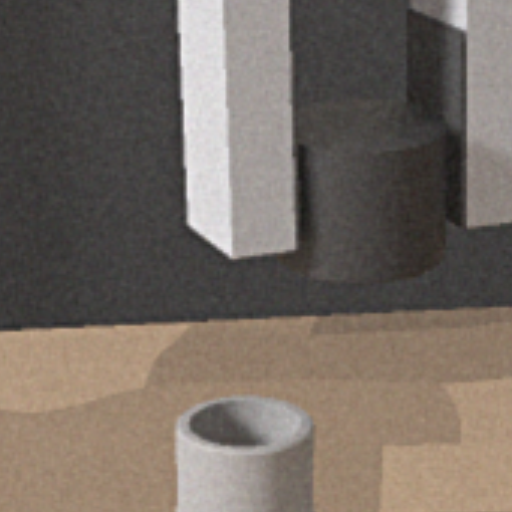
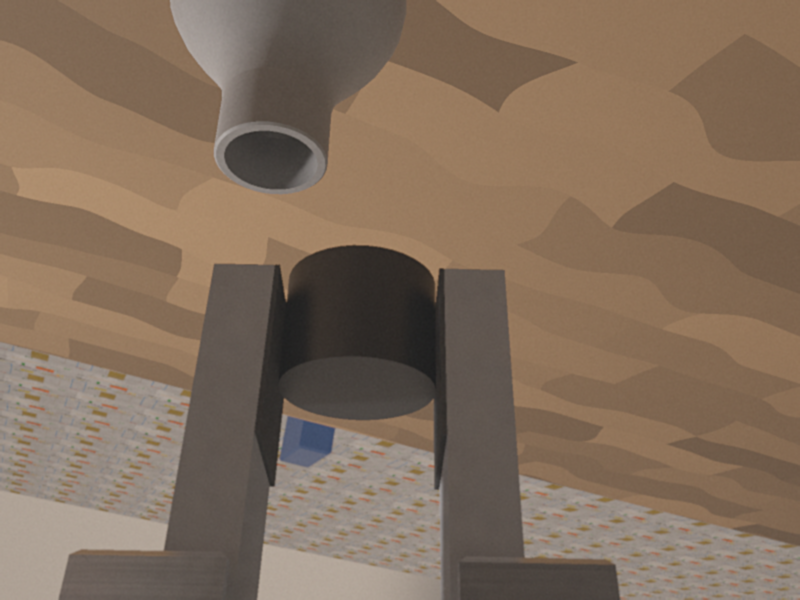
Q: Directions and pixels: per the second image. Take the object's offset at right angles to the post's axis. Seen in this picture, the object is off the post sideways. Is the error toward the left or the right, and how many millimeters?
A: Toward the right, 17.9 mm
